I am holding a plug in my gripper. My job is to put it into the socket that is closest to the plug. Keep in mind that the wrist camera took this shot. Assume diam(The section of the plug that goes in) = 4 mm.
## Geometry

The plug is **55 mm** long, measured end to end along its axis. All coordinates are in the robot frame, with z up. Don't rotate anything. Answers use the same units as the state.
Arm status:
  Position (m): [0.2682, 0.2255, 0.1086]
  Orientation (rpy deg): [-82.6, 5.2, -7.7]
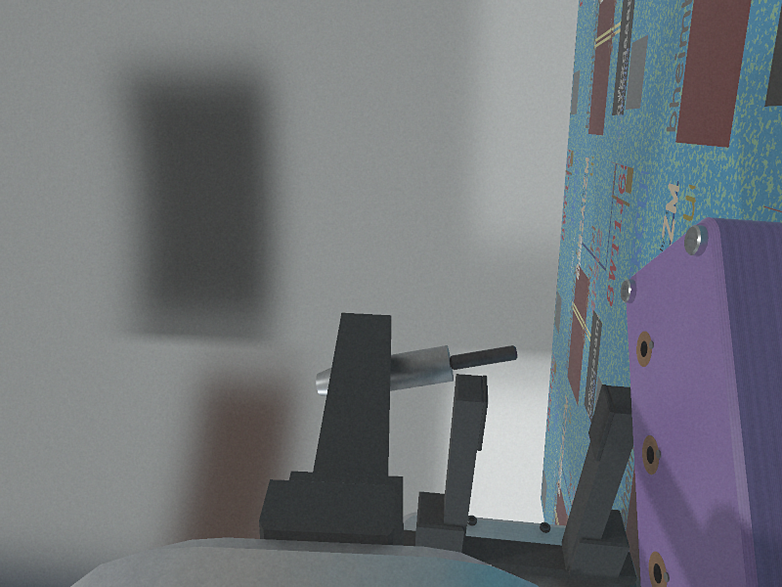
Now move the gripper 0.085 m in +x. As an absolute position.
[0.3532, 0.2255, 0.1086]
